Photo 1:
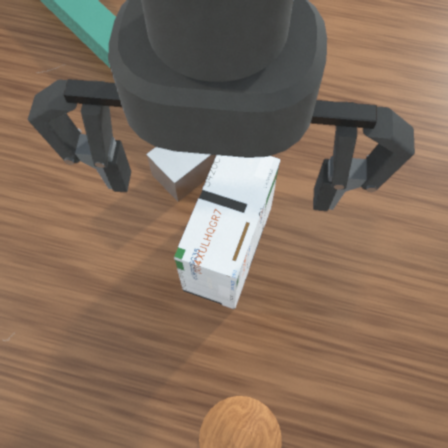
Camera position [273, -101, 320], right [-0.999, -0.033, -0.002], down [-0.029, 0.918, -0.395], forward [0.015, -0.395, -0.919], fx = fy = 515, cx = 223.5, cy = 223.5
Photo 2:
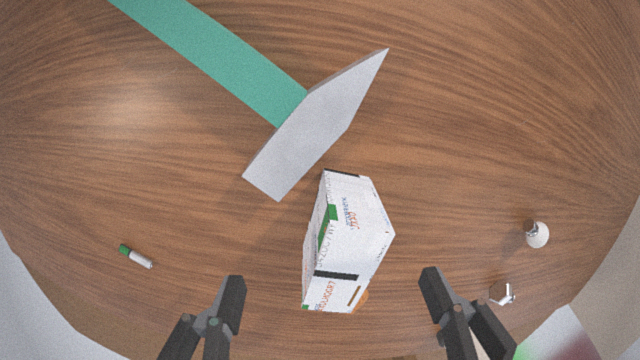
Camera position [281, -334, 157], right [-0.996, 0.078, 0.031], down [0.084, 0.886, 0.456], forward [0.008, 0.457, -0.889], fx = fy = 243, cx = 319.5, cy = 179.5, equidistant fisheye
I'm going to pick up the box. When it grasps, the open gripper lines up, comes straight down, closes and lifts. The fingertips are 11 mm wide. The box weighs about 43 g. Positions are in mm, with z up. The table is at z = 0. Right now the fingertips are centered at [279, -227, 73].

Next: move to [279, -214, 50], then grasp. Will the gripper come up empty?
No

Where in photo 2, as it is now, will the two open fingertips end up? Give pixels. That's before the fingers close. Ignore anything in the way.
[258, 267] and [405, 262]

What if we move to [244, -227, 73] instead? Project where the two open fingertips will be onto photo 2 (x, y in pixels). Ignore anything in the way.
[307, 280] and [469, 263]

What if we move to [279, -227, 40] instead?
[255, 243] and [403, 238]
